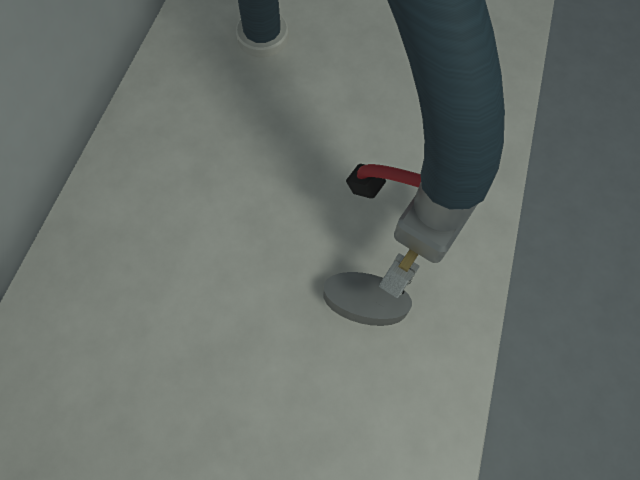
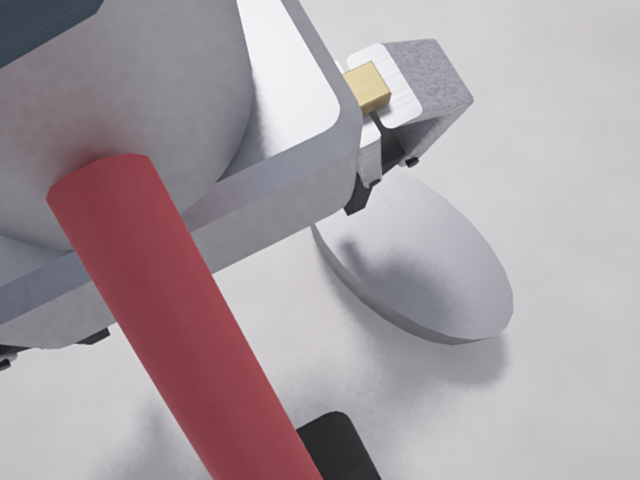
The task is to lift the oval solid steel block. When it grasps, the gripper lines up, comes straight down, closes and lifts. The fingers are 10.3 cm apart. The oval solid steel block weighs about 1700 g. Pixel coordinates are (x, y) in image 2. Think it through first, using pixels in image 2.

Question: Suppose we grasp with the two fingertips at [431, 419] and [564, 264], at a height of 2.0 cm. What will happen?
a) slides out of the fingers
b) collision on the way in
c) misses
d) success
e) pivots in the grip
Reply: Way in: clear.
The fingers overlap it by 2.2 cm from their tips.
They meet a corner or a slope.
That's too steep for friction to hold.
Answer: a
